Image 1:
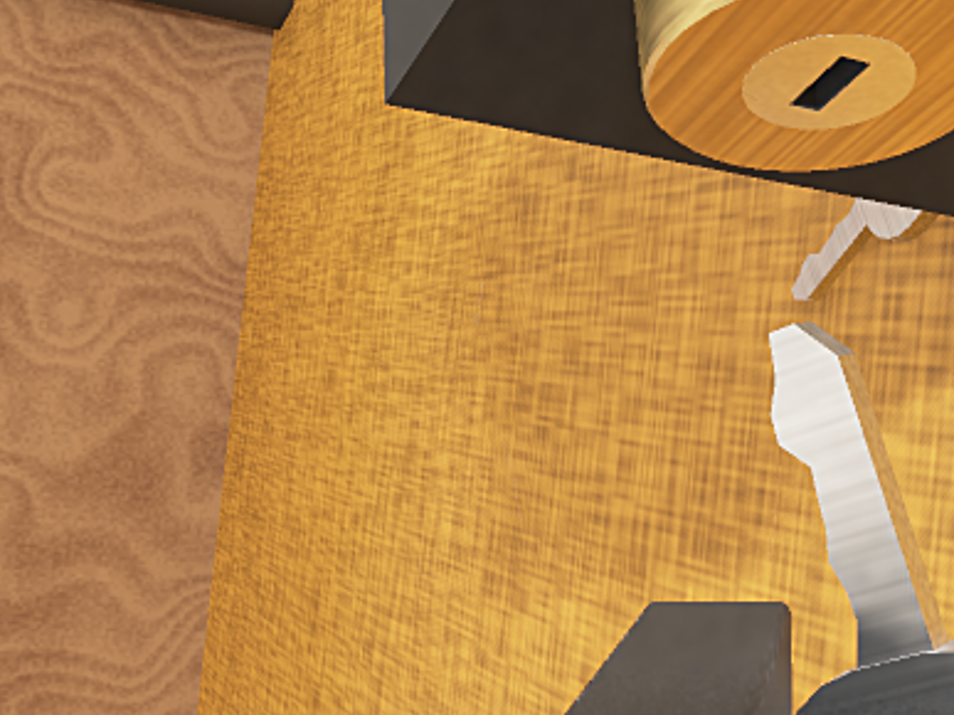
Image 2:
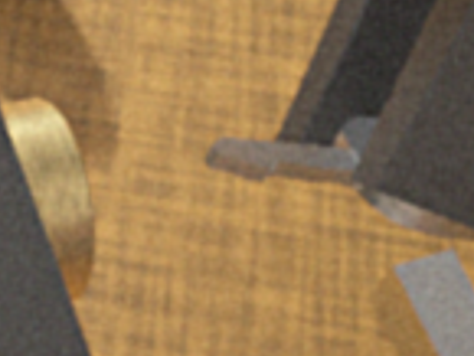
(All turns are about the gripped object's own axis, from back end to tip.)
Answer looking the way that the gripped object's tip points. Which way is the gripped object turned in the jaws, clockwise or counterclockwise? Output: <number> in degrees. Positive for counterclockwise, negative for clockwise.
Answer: 25
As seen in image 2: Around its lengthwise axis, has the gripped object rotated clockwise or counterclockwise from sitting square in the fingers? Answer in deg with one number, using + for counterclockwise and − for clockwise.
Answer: -25
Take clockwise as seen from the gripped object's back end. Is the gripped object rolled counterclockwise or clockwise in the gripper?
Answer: Counterclockwise
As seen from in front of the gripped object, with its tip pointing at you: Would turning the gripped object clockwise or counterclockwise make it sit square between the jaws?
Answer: Counterclockwise
